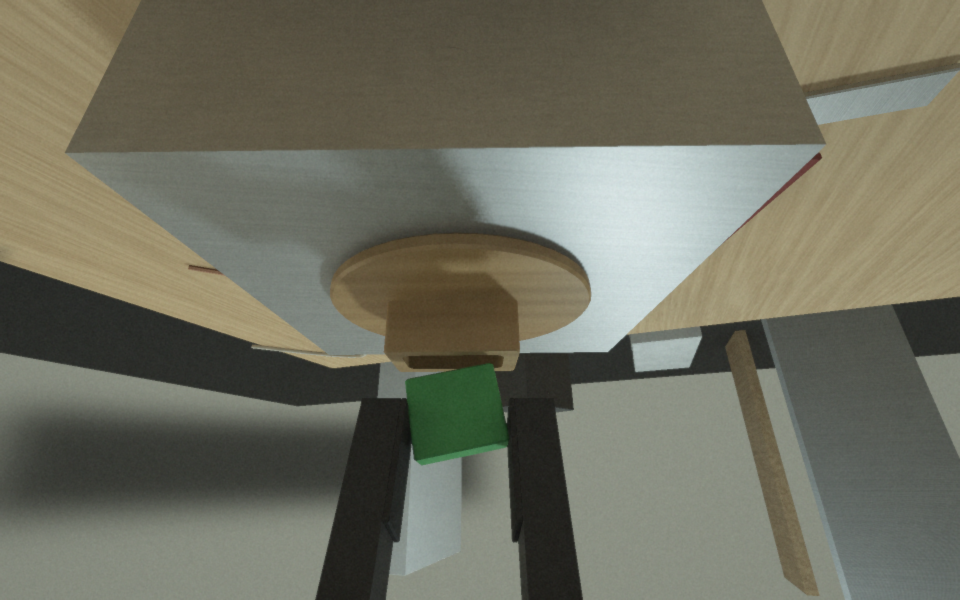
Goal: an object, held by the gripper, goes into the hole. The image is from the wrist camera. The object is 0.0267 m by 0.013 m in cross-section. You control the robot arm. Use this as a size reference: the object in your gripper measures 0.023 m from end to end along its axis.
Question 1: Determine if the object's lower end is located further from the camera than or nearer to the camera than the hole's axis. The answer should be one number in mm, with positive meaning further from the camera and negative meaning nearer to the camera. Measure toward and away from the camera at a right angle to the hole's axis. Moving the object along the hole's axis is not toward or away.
0.8
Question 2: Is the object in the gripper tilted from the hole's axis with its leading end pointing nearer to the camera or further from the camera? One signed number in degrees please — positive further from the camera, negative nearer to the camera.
6
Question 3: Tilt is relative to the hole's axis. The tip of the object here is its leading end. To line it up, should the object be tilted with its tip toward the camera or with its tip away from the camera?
Tilt it 6° with its tip toward the camera.
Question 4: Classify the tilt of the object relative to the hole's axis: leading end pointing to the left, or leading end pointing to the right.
left
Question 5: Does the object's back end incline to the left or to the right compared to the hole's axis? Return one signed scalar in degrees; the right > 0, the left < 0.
10
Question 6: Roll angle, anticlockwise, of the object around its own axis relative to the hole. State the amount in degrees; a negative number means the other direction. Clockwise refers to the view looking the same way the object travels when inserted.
0
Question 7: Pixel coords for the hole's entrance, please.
(454,362)
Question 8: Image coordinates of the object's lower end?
(450,376)
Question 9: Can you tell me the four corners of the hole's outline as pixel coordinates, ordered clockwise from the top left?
(400,355), (504,354), (501,368), (409,369)
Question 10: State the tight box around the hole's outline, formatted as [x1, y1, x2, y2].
[400, 354, 504, 369]
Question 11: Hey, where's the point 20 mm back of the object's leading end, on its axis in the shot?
(461,443)
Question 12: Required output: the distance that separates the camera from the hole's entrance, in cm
12.8 cm
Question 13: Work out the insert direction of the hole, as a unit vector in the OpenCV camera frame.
[-0.01, -0.92, 0.39]
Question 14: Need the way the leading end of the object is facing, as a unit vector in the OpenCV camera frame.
[-0.19, -0.87, 0.46]
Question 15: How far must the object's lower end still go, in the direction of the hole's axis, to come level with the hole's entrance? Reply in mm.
4.3 mm
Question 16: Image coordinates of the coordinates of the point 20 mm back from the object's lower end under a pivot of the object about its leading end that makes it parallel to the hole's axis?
(449,445)
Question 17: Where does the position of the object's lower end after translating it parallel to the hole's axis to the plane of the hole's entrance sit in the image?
(450,363)
